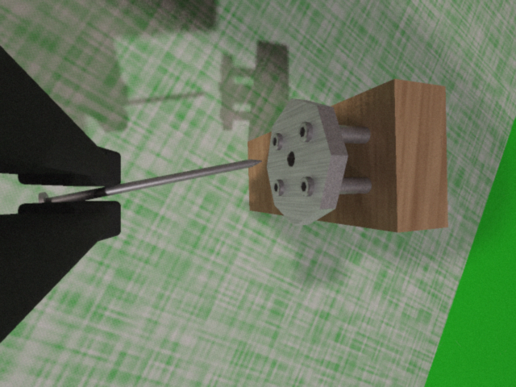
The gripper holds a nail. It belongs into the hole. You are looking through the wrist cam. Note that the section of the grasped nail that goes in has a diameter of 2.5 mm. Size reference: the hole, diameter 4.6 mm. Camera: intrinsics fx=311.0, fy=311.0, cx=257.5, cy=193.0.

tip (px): (261, 161)
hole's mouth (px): (290, 159)
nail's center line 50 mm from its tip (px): (79, 196)
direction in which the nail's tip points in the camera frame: [0.92, -0.21, 0.34]
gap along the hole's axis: 8.5 mm
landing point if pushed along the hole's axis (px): (286, 161)
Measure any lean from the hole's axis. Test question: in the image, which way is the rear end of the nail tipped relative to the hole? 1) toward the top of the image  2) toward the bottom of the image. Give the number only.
2
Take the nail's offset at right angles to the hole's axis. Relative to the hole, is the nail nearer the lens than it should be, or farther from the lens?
Farther
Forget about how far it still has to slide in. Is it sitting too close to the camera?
No
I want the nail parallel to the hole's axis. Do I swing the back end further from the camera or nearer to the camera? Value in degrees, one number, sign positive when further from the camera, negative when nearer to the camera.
-1.3
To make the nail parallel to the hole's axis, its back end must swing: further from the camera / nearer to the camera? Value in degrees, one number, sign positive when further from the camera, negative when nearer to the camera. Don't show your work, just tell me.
-1.3
